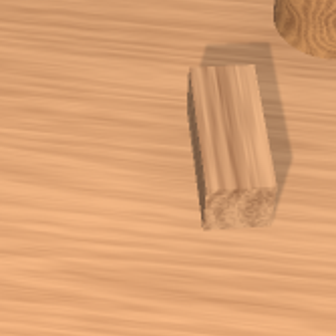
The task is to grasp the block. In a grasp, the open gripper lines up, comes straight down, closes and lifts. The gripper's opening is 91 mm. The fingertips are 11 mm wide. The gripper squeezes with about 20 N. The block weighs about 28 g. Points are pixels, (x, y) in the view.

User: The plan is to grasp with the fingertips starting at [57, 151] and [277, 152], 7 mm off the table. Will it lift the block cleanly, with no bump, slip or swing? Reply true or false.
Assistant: true
